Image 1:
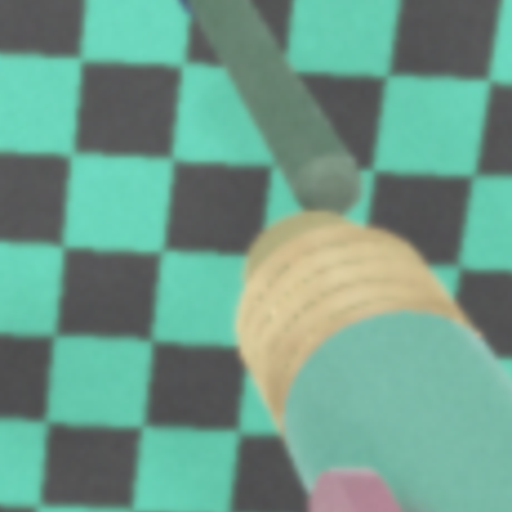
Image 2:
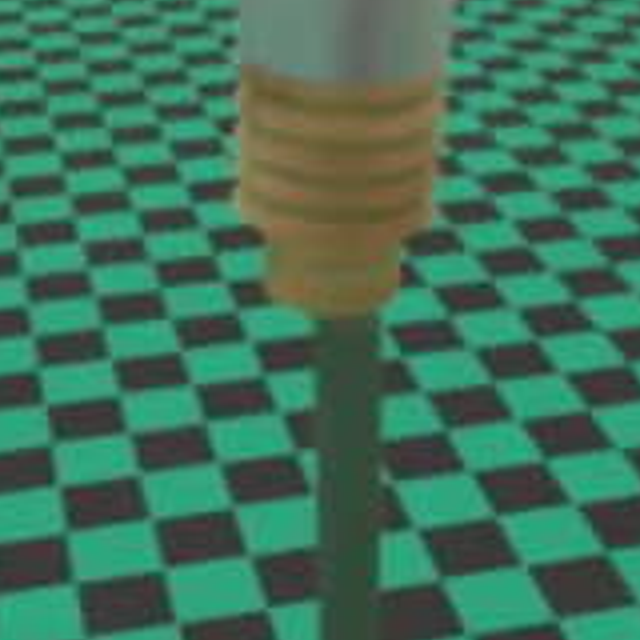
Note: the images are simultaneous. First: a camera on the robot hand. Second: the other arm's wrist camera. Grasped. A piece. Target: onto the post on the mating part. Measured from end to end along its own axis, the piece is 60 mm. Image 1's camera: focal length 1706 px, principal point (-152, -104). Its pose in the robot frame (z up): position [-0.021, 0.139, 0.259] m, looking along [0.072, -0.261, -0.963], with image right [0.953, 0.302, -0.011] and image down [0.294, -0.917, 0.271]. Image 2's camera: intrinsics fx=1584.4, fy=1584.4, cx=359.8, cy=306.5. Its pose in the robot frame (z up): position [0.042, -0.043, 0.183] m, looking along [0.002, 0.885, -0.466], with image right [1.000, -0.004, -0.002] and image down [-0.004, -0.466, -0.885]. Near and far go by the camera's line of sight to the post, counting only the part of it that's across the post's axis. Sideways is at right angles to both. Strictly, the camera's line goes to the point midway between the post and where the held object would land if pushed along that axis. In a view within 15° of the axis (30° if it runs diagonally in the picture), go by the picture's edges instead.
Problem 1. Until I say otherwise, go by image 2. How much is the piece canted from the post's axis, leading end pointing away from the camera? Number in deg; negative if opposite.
0
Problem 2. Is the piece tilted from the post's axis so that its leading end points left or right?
left
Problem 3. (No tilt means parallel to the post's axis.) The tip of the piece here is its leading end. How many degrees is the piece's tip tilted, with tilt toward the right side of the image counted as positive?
-3°
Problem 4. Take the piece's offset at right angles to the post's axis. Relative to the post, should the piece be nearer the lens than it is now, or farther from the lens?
Farther
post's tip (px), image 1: (332, 193)
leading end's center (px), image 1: (308, 269)
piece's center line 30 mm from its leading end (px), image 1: (432, 474)
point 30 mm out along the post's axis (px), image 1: (436, 369)
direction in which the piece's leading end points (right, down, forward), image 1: [-0.05, -0.29, 0.96]
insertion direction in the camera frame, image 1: [0.01, -0.27, 0.96]
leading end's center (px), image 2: (330, 287)
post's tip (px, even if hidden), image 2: (347, 307)
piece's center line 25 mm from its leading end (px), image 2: (345, 12)
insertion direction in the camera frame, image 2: [0.00, 0.88, 0.47]
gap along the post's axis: 5.0 mm
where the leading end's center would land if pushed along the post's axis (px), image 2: (330, 337)
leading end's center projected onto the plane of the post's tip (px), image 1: (294, 243)
